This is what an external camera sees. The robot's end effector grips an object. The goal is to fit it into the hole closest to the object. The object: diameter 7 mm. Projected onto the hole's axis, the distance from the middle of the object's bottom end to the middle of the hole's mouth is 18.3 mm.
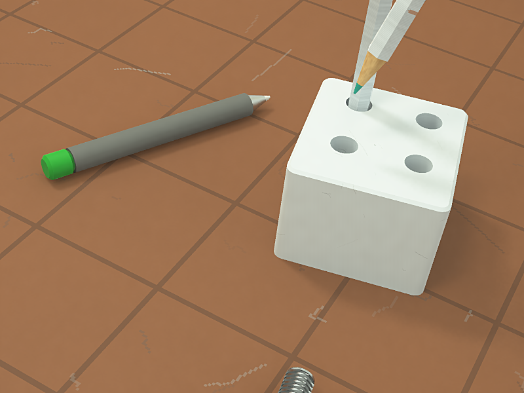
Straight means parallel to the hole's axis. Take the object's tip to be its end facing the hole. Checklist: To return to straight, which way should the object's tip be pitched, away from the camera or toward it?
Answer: The tip should be pitched 11.2° away from the camera.
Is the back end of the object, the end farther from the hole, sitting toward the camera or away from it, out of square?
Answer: Away from it
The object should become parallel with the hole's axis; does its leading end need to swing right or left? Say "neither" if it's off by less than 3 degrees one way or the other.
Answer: right
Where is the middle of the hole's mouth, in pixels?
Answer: [344, 144]
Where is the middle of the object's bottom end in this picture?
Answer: [354, 93]
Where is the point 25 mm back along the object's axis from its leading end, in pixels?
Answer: [401, 15]
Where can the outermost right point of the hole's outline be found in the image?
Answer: [358, 147]
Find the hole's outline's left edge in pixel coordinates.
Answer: [330, 141]
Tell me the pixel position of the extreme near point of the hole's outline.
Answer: [342, 153]
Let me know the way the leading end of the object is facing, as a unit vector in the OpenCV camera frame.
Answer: [-0.43, 0.75, 0.50]
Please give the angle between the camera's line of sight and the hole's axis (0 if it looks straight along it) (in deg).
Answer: 52.8 degrees
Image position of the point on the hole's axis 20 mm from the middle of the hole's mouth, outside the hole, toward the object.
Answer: [356, 87]
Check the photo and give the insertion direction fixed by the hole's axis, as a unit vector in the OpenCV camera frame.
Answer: [-0.10, 0.74, 0.66]
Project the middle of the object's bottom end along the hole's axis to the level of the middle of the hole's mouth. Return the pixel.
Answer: [343, 145]
